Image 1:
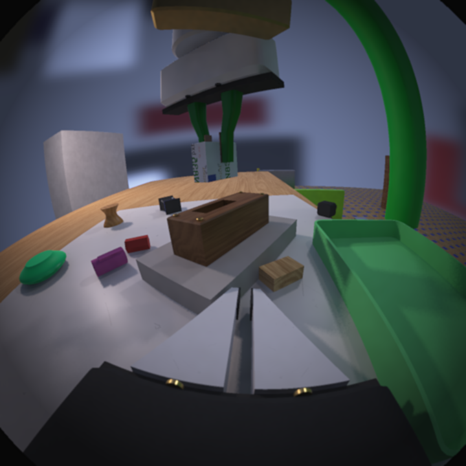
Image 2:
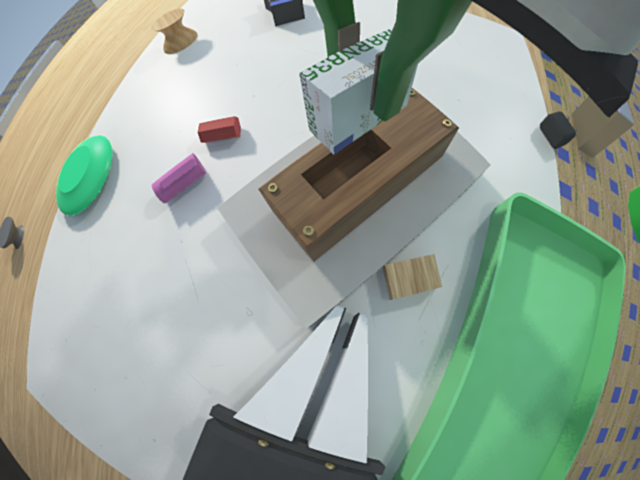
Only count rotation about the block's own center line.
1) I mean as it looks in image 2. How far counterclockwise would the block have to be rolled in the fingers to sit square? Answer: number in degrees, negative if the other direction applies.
0
